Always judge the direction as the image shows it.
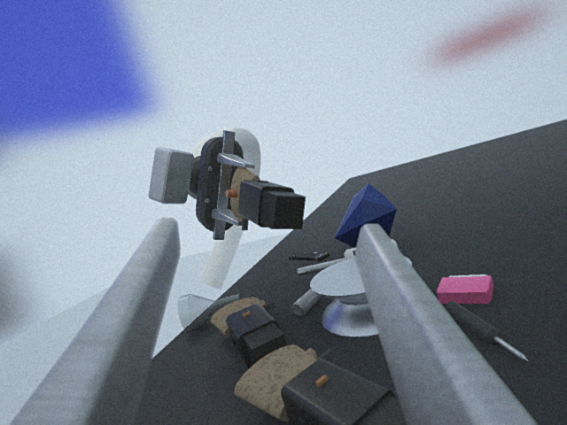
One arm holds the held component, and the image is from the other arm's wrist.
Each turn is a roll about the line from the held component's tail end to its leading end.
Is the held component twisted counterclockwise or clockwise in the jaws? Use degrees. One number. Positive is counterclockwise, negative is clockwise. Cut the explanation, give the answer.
2
